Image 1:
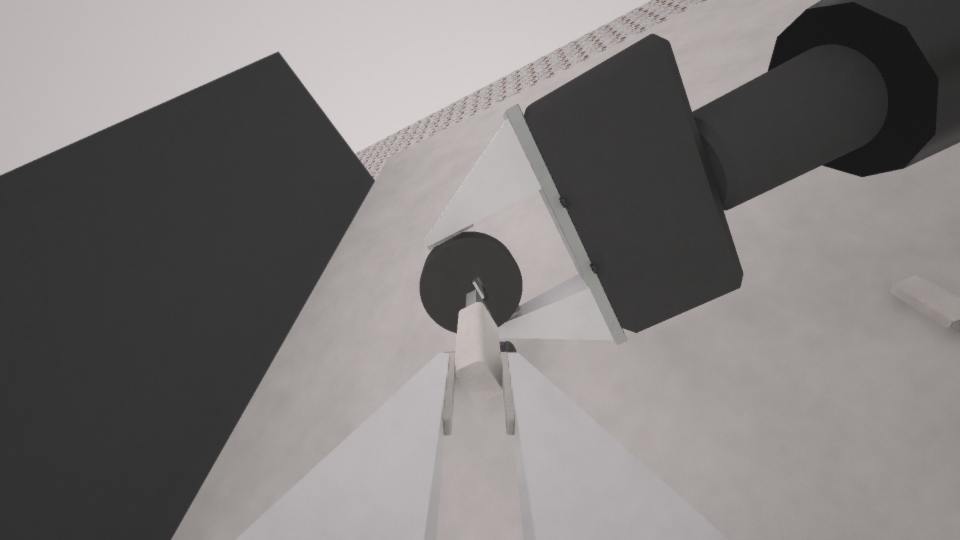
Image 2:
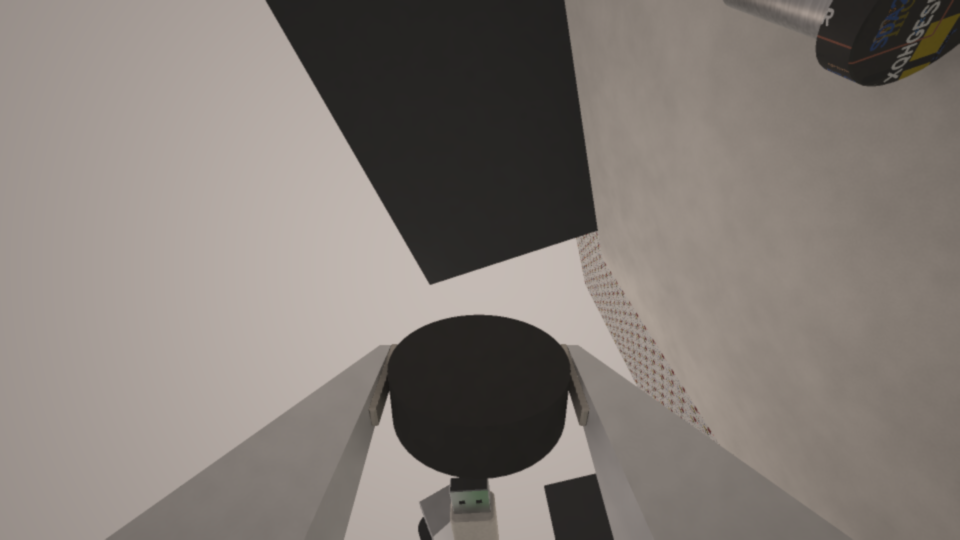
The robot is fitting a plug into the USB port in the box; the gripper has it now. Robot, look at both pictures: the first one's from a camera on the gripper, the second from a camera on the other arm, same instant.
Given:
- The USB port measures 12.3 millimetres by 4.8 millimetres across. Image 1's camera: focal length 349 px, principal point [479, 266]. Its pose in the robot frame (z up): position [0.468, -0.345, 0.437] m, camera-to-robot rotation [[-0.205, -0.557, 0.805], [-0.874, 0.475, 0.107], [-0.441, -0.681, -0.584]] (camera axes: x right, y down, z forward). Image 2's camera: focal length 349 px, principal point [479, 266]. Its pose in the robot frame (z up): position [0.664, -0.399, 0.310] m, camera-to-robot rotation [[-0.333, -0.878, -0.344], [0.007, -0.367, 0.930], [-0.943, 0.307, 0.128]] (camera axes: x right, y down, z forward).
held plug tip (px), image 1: [478, 303]
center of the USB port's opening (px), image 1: [480, 289]
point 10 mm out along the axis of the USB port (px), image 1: [481, 297]
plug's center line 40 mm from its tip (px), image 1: [479, 374]
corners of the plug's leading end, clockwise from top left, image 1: [465, 294], [476, 289], [490, 312], [480, 317]
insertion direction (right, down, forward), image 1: [-0.06, -0.29, 0.96]
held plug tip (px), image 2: [468, 483]
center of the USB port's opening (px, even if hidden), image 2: [487, 412]
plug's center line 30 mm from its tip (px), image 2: [477, 536]
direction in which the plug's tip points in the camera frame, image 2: [-0.08, -0.89, -0.45]
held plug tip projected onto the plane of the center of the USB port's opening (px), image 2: [467, 412]
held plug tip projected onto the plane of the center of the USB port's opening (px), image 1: [474, 280]
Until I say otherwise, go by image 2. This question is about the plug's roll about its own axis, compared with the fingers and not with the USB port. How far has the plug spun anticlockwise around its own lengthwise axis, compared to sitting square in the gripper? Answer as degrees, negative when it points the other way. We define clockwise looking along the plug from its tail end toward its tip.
28
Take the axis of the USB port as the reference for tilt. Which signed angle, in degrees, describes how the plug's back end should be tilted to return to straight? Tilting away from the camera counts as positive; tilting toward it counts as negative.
-6°
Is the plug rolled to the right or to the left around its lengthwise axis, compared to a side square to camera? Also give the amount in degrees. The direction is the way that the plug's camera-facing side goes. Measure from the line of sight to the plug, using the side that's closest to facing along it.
left, 10°
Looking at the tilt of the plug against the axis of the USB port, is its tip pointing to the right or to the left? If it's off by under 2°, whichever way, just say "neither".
left
